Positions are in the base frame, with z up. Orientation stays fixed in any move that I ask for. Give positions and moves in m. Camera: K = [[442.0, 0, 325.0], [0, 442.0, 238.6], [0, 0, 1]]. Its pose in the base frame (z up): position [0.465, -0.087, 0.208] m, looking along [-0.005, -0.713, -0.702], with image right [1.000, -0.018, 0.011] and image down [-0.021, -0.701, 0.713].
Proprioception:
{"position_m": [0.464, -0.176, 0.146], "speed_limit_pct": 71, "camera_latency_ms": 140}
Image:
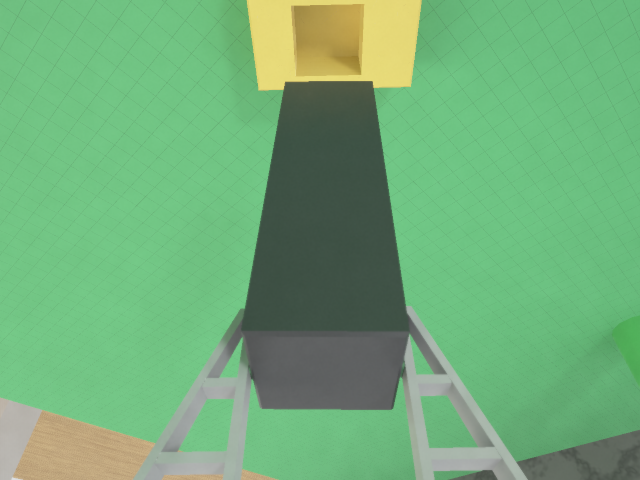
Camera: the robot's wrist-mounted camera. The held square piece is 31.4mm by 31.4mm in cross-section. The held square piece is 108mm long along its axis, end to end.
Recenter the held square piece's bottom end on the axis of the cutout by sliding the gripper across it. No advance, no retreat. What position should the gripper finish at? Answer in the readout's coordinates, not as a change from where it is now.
[0.465, -0.172, 0.146]
